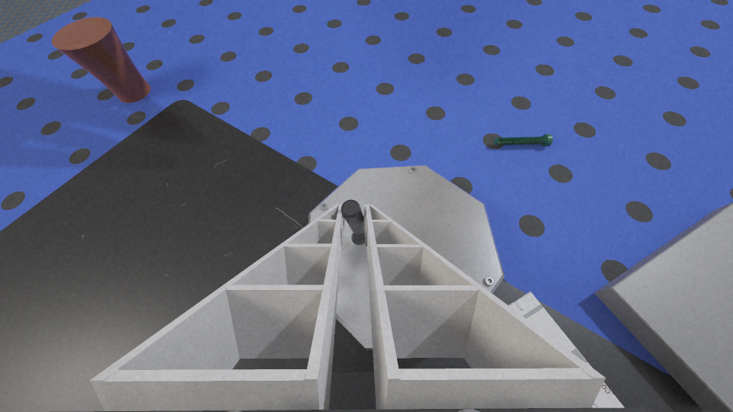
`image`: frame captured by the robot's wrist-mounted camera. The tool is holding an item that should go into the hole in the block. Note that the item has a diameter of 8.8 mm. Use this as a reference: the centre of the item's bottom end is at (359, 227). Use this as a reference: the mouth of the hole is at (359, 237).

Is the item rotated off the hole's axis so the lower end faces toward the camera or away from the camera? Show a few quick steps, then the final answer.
If it were straight, the item would be seen about 25° from end-on
It's seen about 17° from end-on
Its upper end leans 25 - 17 = 8° toward the camera, so its lower end points away from the camera
Final answer: Away
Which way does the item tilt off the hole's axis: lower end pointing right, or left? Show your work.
Lower end at (359, 227)
30 mm back along its center line: (351, 209)
If it were straight, that would be at (356, 200)
The difference has a component of 6.2 px left
At about 2.17 px/mm, that's 6.2 / 2.17 = 2.9 mm
Its upper end leans asin(2.9 / 30) = 6° that way, so its lower end points right
Final answer: Right
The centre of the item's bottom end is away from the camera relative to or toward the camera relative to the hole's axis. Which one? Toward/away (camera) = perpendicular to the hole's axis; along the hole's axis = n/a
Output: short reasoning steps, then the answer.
Lower end at (359, 227), hole at (359, 237)
Gap along the axis ≈ 9.6 mm
Pushed straight in, it lands at (359, 234)
Its miss has a component of 3.1 px away from the camera
Scale that way ≈ 1.58 px/mm
Offset = 3.1 / 1.58 = 2.0 mm
Final answer: Away
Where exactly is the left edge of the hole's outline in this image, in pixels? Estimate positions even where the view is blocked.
(351, 238)
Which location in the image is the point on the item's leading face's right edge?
(365, 226)
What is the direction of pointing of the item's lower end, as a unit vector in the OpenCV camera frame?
[0.12, 0.32, 0.94]
